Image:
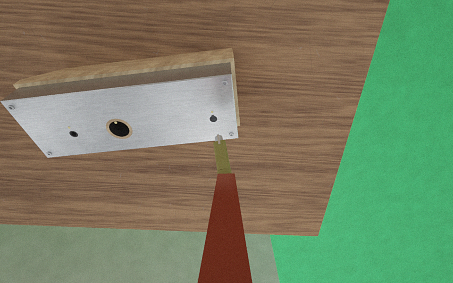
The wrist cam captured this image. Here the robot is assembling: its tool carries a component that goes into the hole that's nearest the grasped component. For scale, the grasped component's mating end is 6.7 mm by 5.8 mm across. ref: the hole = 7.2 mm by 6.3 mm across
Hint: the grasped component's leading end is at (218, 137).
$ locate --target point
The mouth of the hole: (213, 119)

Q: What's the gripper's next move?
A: Swing the component's tail end 8 degrees to the left and 14 degrees toward the viewer, pivoting on its tip. Shift the component 4.1 mm to the left. Then push it straight in.
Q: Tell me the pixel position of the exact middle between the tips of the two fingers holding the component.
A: (226, 181)
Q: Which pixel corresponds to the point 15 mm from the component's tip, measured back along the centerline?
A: (221, 154)
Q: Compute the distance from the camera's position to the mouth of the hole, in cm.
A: 18.9 cm
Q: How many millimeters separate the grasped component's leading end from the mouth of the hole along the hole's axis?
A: 22.5 mm
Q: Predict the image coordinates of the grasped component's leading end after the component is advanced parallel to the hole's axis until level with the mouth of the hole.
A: (218, 119)
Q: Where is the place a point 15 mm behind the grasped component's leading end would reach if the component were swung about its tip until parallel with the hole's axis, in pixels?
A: (218, 151)
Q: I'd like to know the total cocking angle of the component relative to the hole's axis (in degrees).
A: 16
